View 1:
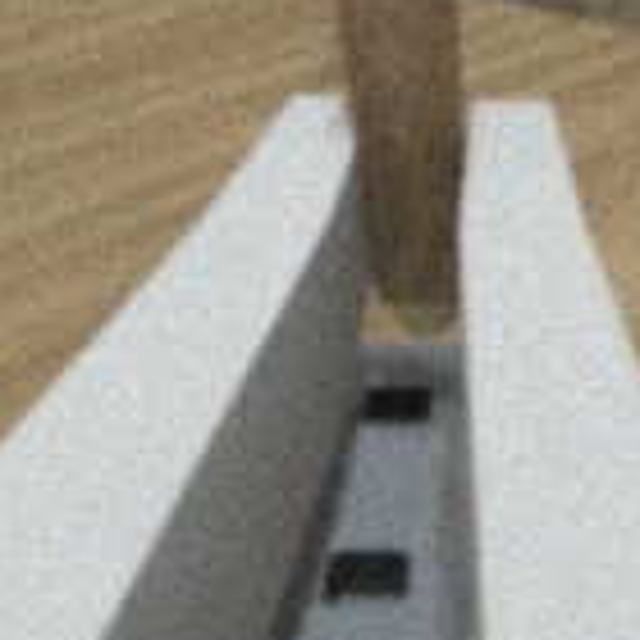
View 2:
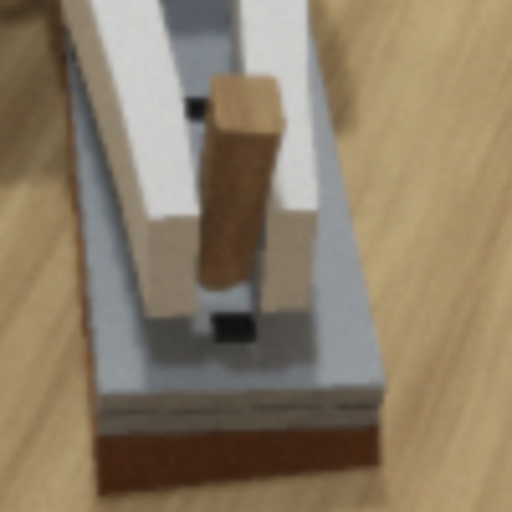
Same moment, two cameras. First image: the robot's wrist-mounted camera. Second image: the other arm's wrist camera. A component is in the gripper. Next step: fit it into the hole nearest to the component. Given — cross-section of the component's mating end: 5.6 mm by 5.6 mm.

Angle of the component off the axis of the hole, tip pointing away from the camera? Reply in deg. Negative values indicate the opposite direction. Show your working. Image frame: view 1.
If it were straight, the component would be seen about 61° from end-on
It's seen about 63° from end-on
Its rear end leans 63 - 61 = 2° away from the camera, so its tip points towards the camera
So: -2
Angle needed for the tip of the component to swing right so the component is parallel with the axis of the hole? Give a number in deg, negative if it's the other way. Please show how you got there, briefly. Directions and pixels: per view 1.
Tip at (430, 328)
20 mm back along its center line: (410, 112)
If it were straight, that would be at (422, 114)
The difference has a component of 12.2 px left
At about 12.27 px/mm, that's 12.2 / 12.27 = 1.0 mm
Its rear end leans asin(1.0 / 20) = 3° that way, so its tip points right
So: -3
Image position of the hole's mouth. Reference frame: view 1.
(397, 404)
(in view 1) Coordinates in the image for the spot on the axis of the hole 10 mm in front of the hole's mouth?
(392, 307)
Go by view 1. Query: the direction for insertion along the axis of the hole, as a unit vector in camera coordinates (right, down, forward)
[0.01, 0.92, 0.39]
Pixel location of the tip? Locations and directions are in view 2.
(214, 283)
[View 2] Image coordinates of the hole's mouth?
(233, 327)
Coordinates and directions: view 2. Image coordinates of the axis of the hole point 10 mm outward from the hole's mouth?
(239, 278)
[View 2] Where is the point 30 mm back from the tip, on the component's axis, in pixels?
(244, 122)
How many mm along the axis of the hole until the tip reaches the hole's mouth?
8.3 mm
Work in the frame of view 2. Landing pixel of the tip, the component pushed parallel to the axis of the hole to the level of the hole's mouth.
(209, 324)
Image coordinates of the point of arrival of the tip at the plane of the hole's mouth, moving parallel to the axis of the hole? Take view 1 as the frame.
(433, 409)
